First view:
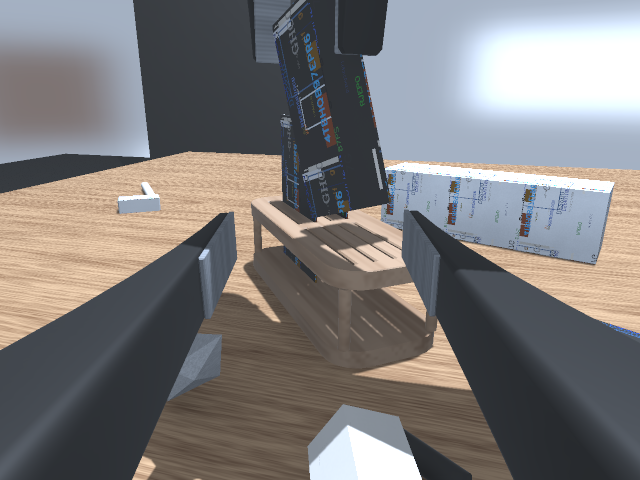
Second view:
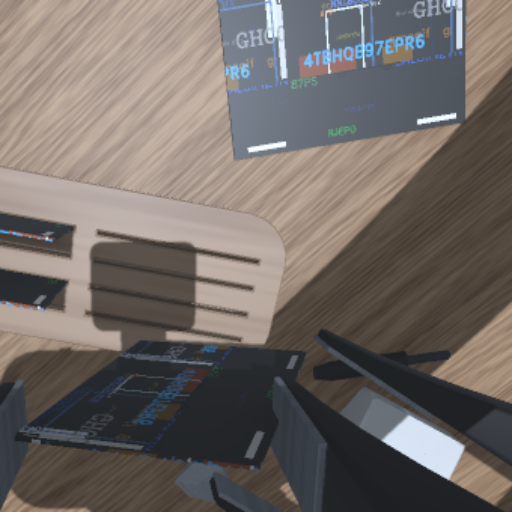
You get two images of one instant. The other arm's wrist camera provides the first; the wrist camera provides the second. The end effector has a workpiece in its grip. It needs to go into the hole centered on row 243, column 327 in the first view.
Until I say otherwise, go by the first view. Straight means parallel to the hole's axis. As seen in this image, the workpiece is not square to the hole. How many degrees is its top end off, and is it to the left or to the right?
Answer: 12 degrees, to the left
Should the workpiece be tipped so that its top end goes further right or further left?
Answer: right
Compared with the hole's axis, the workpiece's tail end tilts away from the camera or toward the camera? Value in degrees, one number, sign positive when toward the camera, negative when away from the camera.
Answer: -14
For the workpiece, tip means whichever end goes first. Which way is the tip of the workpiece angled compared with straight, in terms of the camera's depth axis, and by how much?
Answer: Toward the camera, 14°
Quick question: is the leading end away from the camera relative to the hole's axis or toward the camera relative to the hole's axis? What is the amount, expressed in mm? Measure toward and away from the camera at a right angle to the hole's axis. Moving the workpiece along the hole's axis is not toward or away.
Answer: toward, 15.9 mm
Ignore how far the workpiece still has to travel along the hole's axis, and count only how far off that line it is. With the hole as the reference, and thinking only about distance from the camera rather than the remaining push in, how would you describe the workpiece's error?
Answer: Closer to the camera than the target
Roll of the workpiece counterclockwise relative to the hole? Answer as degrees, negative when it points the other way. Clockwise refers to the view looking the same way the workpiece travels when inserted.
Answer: 11
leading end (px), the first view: (346, 211)
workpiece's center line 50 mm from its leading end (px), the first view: (321, 86)
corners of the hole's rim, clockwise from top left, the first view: (304, 228), (307, 228), (355, 262), (352, 263)
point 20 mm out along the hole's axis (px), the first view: (327, 199)
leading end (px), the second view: (220, 346)
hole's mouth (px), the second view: (164, 326)
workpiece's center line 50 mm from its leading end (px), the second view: (176, 396)
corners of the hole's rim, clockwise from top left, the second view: (89, 311), (238, 338), (237, 341), (88, 315)
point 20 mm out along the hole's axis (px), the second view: (165, 339)
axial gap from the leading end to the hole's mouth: 18.9 mm
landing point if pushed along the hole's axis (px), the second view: (214, 334)
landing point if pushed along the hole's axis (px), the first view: (345, 256)
